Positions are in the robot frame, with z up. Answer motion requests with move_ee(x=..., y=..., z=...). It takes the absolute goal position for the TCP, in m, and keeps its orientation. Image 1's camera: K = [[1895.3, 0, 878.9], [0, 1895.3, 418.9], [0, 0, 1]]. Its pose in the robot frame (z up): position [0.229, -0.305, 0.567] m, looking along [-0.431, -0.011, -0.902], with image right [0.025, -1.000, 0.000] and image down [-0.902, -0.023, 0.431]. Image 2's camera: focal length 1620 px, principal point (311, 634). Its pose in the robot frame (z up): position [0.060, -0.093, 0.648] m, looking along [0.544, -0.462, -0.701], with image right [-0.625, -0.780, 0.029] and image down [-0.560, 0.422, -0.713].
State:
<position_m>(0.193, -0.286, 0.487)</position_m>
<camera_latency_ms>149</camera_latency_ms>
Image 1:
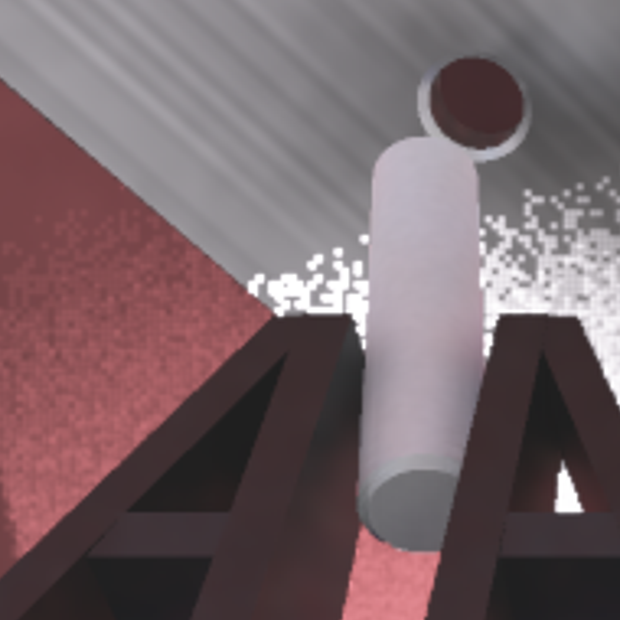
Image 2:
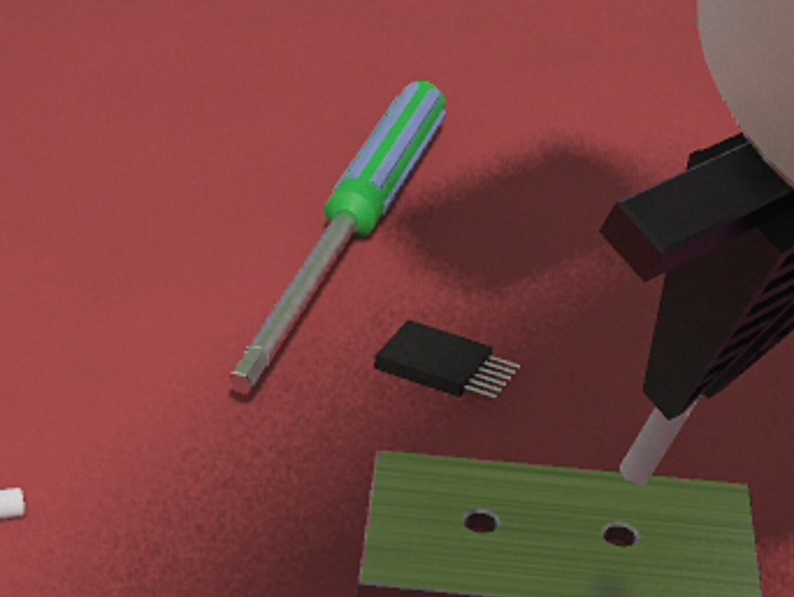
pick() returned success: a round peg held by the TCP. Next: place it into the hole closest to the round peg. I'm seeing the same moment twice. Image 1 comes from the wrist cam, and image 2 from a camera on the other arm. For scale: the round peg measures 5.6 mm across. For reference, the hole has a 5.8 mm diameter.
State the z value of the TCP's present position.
0.487 m
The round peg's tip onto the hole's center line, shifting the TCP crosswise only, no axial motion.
move_ee(x=0.193, y=-0.286, z=0.487)
